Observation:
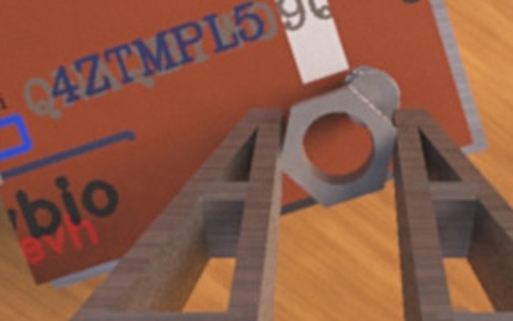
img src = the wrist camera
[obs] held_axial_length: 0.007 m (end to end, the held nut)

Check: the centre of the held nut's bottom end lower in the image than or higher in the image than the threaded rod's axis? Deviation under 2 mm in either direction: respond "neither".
Lower

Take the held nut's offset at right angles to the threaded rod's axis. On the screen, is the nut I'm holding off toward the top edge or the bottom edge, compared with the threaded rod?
bottom
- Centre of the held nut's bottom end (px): [337, 141]
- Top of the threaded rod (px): [372, 99]
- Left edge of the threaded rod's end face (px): [344, 99]
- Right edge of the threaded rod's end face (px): [400, 99]
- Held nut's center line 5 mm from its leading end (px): [337, 146]
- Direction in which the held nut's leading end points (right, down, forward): [0.00, -0.13, 0.99]
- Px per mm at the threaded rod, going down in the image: 7.4

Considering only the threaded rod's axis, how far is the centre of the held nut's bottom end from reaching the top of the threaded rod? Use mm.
Unclear from nearly end-on: roughly 3 to 14 mm. A look from the side would help.
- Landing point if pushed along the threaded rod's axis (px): [337, 136]
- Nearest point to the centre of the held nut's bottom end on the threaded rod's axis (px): [374, 101]
